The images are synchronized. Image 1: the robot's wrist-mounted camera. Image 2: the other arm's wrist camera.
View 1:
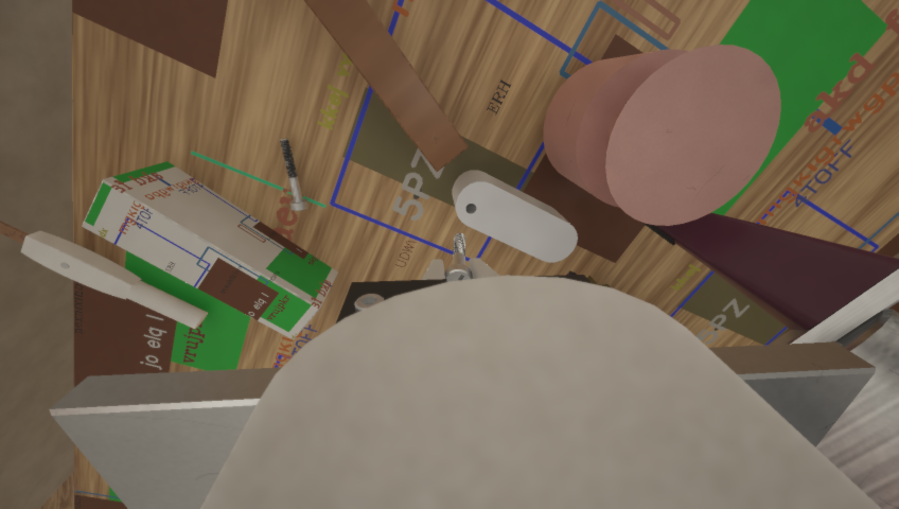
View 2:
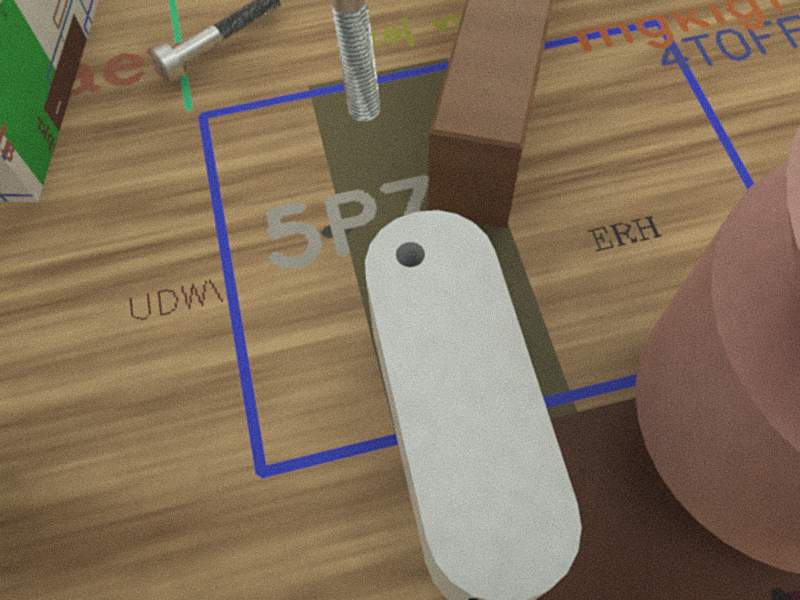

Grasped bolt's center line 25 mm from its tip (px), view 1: (458, 272)
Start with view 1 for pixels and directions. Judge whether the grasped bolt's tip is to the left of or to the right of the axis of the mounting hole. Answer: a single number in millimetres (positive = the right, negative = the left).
-7
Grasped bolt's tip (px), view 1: (459, 237)
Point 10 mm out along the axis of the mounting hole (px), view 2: (409, 219)
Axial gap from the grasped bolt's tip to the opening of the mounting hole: 27 mm
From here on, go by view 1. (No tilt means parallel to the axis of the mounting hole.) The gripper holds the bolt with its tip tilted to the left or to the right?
The tip is tilted to the right.
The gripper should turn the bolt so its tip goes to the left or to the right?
So the tip goes to the left.
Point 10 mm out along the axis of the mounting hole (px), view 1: (474, 217)
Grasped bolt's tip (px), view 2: (364, 110)
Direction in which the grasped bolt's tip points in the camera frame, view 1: [0.04, -0.43, 0.90]
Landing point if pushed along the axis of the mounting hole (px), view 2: (376, 227)
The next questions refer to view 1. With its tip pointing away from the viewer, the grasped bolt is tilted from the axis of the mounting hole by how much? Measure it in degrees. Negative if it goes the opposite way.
+3
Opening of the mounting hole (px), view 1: (471, 208)
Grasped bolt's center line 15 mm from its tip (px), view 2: (349, 7)
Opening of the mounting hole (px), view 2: (410, 254)
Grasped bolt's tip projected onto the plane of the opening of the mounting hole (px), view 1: (453, 211)
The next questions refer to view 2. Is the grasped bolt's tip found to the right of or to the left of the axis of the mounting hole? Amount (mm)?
Left, 5 mm
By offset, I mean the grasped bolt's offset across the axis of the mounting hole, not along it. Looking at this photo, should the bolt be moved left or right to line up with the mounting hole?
It should be moved right.
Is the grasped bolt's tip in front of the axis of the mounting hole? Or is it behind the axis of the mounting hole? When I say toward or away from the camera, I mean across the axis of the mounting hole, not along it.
Behind
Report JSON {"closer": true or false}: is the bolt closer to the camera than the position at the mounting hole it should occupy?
{"closer": false}
